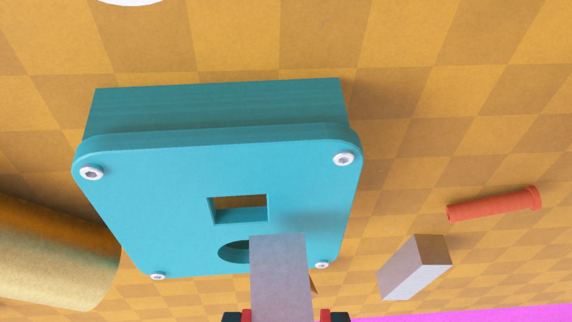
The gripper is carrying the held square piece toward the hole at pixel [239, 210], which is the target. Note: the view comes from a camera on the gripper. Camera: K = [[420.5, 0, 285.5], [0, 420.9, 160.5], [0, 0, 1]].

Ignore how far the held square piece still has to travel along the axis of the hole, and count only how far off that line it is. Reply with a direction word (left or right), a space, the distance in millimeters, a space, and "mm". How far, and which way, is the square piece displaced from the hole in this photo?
right 9 mm

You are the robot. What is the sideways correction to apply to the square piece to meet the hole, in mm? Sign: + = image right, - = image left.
-9 mm

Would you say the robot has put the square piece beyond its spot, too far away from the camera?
Yes

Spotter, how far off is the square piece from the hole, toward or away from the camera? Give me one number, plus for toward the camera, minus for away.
-7 mm
